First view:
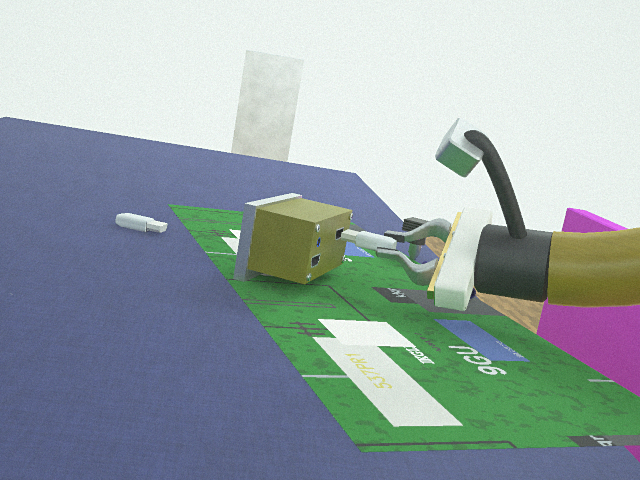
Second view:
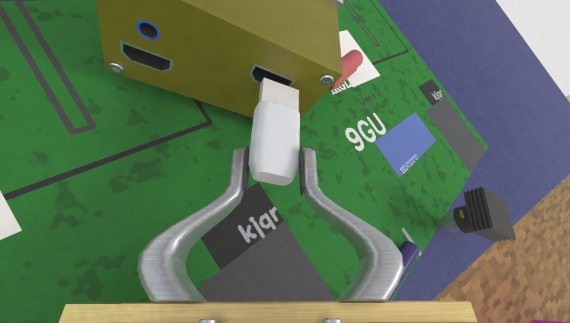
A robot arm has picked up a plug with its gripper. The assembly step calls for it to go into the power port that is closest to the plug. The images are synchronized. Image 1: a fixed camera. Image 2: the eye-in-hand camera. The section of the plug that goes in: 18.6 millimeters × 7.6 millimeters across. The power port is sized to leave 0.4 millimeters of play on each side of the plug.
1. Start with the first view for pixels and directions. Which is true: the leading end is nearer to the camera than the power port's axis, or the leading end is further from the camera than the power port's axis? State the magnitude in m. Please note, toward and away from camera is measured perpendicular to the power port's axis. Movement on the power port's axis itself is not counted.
Further, 0.0050 m

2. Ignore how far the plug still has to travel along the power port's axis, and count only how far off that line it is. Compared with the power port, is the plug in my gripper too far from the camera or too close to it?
It's too far from the camera.

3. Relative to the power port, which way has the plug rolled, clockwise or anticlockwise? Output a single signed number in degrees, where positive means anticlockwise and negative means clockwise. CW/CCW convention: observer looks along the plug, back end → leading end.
2
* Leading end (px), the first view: (343, 234)
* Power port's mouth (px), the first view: (339, 233)
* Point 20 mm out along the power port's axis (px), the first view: (359, 238)
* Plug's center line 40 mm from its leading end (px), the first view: (384, 244)
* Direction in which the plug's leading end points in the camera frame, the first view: [-0.92, -0.23, 0.31]
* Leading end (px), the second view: (278, 88)
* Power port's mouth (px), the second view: (270, 79)
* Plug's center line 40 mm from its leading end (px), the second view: (274, 160)
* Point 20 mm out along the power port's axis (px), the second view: (268, 112)
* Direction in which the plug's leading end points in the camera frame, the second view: [0.04, -0.89, 0.46]
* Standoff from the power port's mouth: 0.0029 m
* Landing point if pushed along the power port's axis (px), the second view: (279, 84)
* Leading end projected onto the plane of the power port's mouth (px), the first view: (340, 234)
